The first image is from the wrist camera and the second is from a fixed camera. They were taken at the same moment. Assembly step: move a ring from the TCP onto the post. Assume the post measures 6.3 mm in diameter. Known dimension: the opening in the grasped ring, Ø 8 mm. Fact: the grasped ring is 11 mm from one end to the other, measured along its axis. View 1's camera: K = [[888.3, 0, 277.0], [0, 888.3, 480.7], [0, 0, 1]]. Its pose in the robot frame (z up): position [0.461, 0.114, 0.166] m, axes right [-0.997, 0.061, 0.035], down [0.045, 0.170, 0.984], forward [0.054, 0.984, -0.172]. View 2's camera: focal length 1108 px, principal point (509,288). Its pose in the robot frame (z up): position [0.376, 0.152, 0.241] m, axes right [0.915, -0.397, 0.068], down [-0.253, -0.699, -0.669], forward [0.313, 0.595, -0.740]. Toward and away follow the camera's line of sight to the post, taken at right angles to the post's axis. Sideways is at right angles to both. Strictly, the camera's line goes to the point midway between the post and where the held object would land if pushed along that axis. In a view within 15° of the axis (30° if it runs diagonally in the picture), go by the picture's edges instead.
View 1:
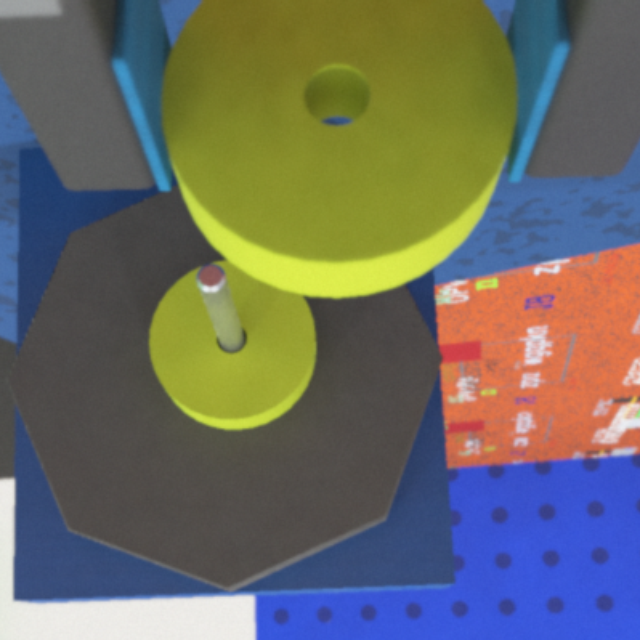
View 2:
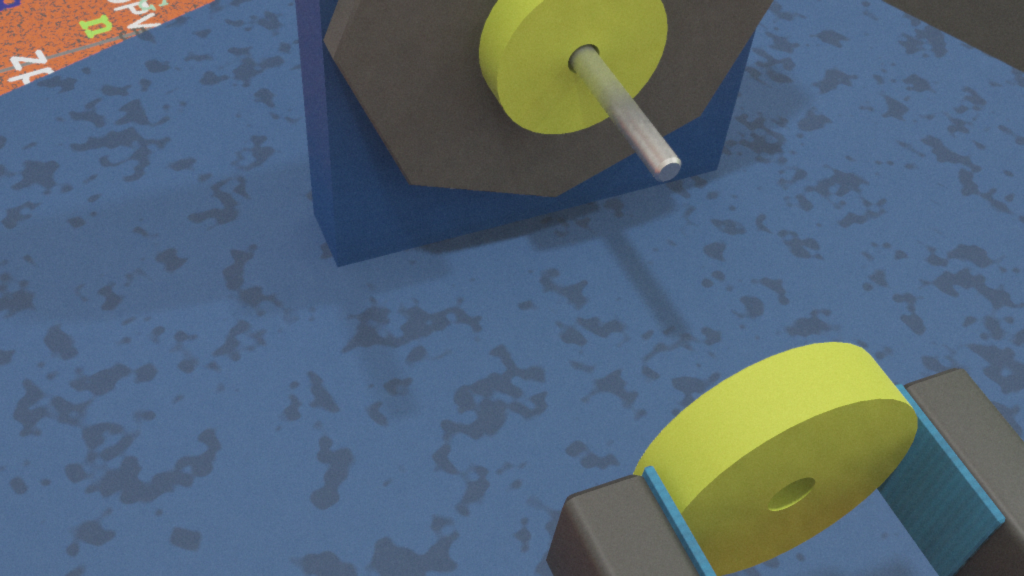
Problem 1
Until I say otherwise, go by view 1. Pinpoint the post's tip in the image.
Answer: (210,276)

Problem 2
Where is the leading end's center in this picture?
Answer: (336,144)

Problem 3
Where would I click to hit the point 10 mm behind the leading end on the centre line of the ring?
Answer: (337,99)

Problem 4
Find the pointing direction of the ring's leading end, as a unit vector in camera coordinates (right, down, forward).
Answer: [0.06, 0.17, 0.98]

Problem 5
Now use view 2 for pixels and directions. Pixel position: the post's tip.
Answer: (669,171)

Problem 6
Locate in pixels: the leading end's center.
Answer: (752,436)

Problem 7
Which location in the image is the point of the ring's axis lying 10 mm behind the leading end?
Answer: (788,489)

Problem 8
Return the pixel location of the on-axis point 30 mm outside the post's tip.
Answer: (746,272)

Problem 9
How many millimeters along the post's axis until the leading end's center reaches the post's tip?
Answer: 68.7 mm

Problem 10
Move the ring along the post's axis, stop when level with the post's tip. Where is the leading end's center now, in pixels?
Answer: (561,154)

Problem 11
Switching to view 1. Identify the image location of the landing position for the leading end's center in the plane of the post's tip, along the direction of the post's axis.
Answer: (335,323)

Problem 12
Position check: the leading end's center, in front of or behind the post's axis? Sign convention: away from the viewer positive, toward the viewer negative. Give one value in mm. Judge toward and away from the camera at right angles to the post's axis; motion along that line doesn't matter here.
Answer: -15.3

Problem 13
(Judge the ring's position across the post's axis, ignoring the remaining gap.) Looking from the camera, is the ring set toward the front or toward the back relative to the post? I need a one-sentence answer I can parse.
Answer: It is set toward the front.

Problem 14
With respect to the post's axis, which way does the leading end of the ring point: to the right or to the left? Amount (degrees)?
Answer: 0.0°

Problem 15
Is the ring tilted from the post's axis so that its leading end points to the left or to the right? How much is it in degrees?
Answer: 0.0°

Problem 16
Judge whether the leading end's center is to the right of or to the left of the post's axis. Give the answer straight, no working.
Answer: Right
